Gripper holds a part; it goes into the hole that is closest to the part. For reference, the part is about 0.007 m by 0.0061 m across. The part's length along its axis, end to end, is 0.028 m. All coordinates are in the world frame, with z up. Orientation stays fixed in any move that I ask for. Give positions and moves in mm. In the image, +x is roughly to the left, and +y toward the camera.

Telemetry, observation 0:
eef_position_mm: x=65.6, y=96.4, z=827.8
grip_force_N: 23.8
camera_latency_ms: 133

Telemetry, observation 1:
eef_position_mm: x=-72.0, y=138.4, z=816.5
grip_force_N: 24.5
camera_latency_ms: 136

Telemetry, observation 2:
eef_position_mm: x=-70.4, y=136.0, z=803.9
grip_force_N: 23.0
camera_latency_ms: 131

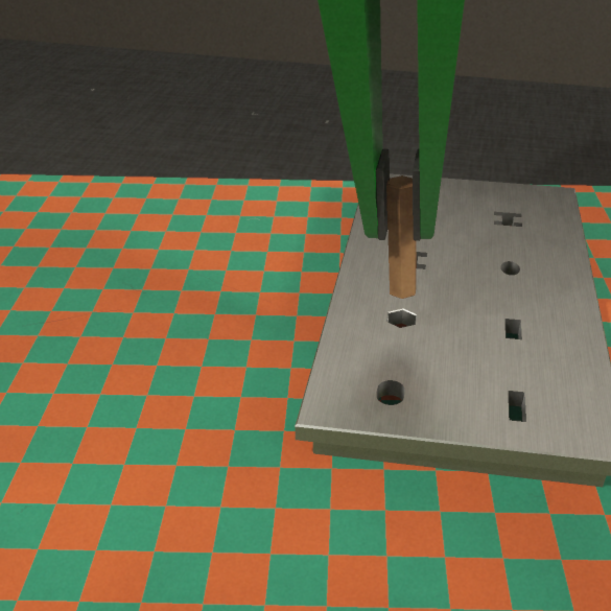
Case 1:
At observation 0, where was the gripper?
x=65.6, y=96.4, z=827.8

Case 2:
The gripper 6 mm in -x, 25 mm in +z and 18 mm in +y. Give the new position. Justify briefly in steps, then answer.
Now at x=-70.4, y=136.0, z=803.9
Move by x=-6.0, y=18.0, z=25.0
x: -70.4 - 6.0 = -76.4
y: 136.0 + 18.0 = 154.0
z: 803.9 + 25.0 = 828.9
Answer: x=-76.4, y=154.0, z=828.9
